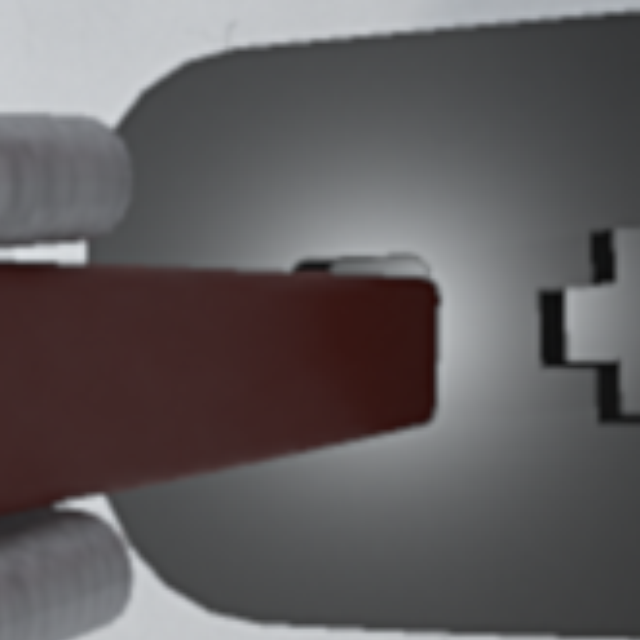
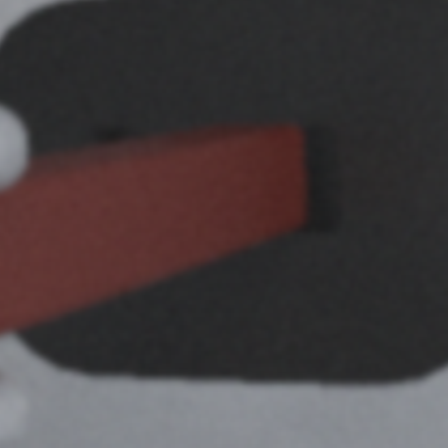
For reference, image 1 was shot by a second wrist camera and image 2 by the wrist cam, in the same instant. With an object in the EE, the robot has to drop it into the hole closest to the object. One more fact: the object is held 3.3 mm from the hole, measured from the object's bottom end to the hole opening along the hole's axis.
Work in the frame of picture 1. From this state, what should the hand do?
Swing the object's back end 2 deg toward the bottom of the picture and 4 deg to the far side, pivoting on its tip. Turn it 4 deg counterclockwise, as seen from its back end. Move the object 1.2 mm toward the top of the picture and 1.8 mm to the far side. Then guide it straight in.
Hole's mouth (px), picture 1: (360, 334)
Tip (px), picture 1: (368, 349)
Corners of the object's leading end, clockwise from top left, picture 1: (301, 272), (443, 276), (437, 428), (295, 419)
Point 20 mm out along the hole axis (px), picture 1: (239, 355)
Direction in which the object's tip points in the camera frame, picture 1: [0.39, 0.08, 0.92]
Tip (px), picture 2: (257, 175)
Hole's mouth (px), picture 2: (287, 181)
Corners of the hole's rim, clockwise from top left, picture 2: (236, 132), (333, 126), (339, 231), (242, 234)
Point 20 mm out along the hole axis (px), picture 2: (207, 197)
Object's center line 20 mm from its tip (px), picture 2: (159, 202)
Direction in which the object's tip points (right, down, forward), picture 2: [0.55, -0.08, 0.83]
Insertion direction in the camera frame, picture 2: [0.50, -0.03, 0.86]
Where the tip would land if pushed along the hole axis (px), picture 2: (269, 173)
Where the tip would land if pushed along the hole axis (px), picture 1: (385, 345)
